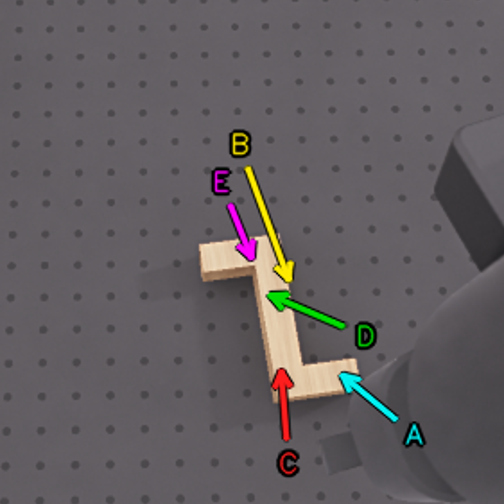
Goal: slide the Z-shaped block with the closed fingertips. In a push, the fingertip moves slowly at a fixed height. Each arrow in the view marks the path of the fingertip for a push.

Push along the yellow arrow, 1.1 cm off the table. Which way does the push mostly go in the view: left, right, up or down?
down

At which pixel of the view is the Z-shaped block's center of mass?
(276, 318)

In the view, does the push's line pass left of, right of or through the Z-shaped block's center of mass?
Right of it

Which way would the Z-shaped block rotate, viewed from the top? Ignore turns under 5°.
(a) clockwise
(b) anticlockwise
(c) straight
a
